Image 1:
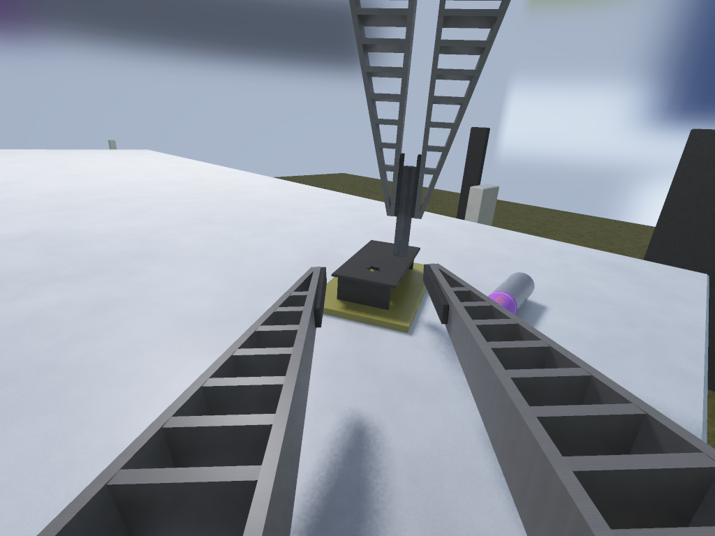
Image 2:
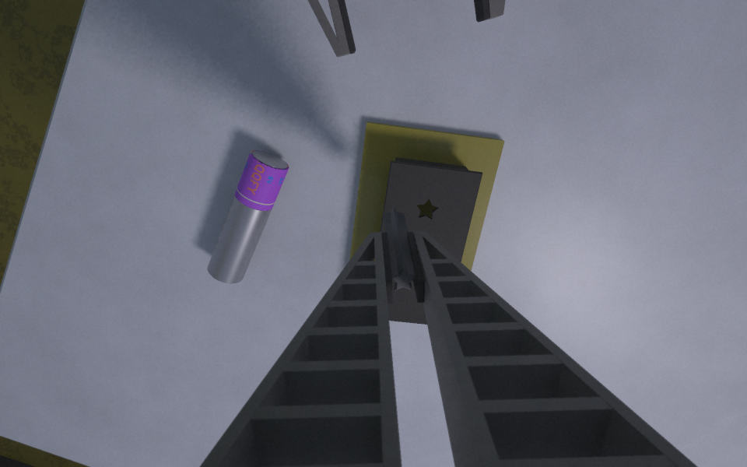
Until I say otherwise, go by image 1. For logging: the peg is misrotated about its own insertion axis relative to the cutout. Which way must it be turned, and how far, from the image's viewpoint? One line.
clockwise 9 degrees
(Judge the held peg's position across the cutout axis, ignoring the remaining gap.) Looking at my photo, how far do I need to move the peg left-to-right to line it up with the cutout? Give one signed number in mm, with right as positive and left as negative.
-16 mm
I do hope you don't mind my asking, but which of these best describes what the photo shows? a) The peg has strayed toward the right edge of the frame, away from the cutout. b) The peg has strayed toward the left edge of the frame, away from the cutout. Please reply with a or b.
a
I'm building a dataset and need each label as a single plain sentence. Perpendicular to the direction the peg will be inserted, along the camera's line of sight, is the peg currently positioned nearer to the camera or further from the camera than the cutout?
It is positioned nearer to the camera.
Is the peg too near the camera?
Yes
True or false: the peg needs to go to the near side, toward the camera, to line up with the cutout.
False
